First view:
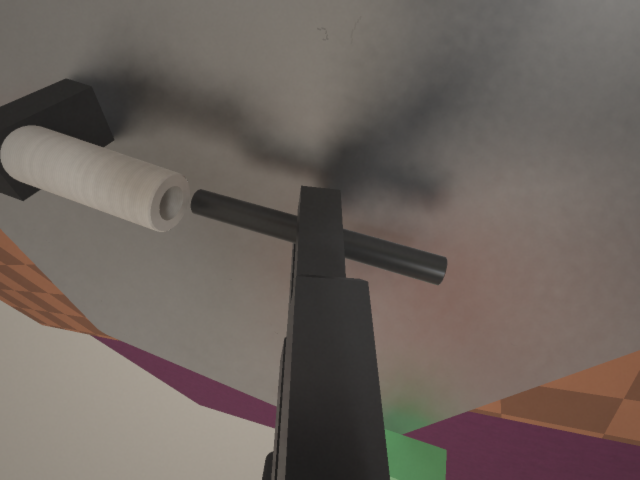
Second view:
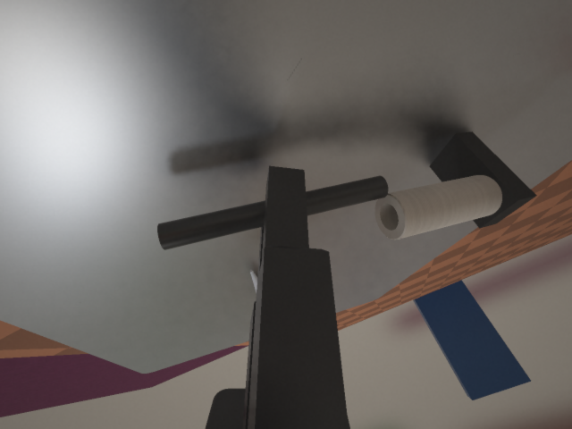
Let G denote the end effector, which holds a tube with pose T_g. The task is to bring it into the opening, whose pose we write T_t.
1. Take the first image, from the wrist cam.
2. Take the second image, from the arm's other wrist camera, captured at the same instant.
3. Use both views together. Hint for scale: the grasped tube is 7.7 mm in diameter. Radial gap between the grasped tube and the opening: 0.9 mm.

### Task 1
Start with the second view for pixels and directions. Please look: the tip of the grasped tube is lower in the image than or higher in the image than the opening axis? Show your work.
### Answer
Tip at (381, 186), opening at (388, 216)
Gap along the axis ≈ 1.3 mm
Pushed straight in, it lands at (384, 186)
Its miss has a component of 31.0 px toward the top of the picture
Scale that way ≈ 2.93 px/mm
Offset = 31.0 / 2.93 = 10.6 mm
So: higher

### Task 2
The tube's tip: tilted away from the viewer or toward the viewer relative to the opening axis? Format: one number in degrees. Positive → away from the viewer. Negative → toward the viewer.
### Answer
-4

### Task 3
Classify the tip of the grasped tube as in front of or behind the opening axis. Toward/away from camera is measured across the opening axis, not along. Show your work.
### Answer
The second view: tip at (381, 186), opening at (388, 216)
The first view: tip at (198, 201), opening at (171, 203)
Let g be the gap along the axis, d the offset away from the second view's camera, and s the offset downward in the second view
s ≈ -10.6 mm
In the second view it looks -0.2 mm out along the axis: 0.8 g + 0.59 d + 0.04 s = -0.2
In the first view it looks -3.0 mm across the axis (down is positive): -0.91 d + 0.4 s = -3.0
Solving: g = 1.3 mm, d = -1.4 mm
So: in front

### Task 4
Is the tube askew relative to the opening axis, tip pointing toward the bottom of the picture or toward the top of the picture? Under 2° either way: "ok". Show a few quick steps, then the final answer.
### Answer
Tip at (381, 186)
50 mm back along its center line: (235, 220)
If it were straight, that would be at (234, 214)
The difference has a component of 4.5 px toward the bottom of the picture
At about 3.41 px/mm, that's 4.5 / 3.41 = 1.3 mm
Its rear end leans asin(1.3 / 50) = 1° that way, so its tip points toward the top of the picture
So: ok

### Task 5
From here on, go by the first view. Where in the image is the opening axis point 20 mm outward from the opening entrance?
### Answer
(241, 227)

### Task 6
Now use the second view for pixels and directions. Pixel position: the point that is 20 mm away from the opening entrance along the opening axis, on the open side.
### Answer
(337, 228)

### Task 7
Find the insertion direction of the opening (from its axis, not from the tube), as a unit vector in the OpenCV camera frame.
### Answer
[0.94, -0.19, 0.28]

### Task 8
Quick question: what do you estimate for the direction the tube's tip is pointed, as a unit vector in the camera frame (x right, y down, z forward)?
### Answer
[0.95, -0.22, 0.22]

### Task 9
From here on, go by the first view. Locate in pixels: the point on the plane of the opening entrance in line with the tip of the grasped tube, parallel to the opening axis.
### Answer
(194, 200)
